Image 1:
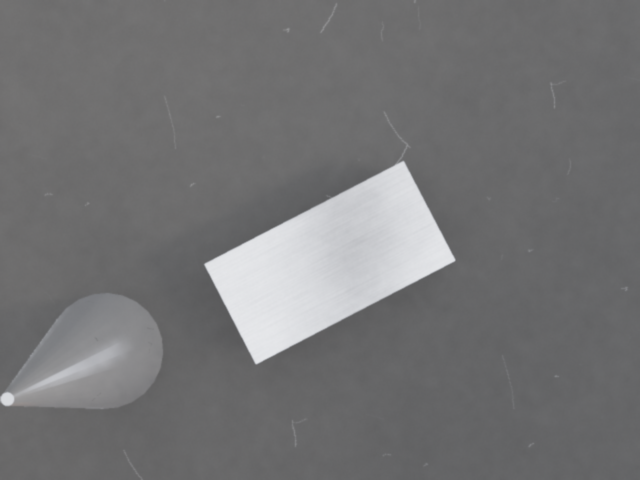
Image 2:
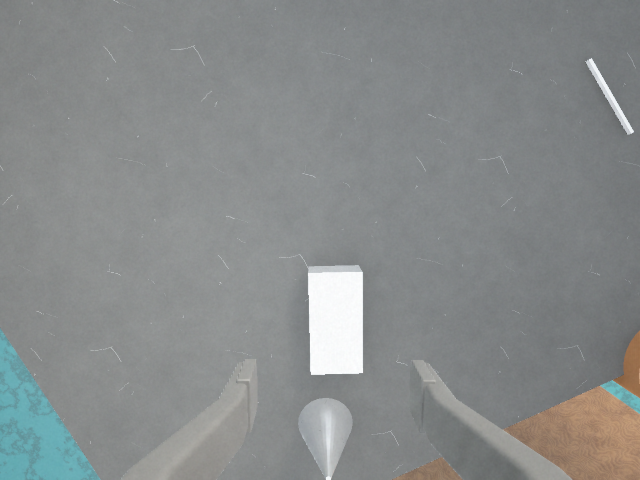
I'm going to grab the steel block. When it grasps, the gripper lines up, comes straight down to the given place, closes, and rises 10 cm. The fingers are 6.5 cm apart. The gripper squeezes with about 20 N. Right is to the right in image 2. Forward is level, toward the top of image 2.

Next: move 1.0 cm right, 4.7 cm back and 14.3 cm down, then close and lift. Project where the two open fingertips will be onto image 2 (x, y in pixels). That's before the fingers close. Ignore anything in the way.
(296, 344) and (375, 344)

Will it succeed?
No

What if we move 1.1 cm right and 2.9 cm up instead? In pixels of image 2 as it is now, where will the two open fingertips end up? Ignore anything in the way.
(278, 426) and (462, 426)

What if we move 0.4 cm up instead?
(255, 388) and (411, 389)

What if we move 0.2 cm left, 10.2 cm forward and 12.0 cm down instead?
(275, 156) and (368, 157)

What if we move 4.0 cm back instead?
(259, 467) and (406, 466)

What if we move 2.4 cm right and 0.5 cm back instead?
(314, 393) and (465, 393)

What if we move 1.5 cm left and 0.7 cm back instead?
(222, 398) and (373, 398)

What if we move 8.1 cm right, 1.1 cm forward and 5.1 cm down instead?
(415, 315) and (530, 316)
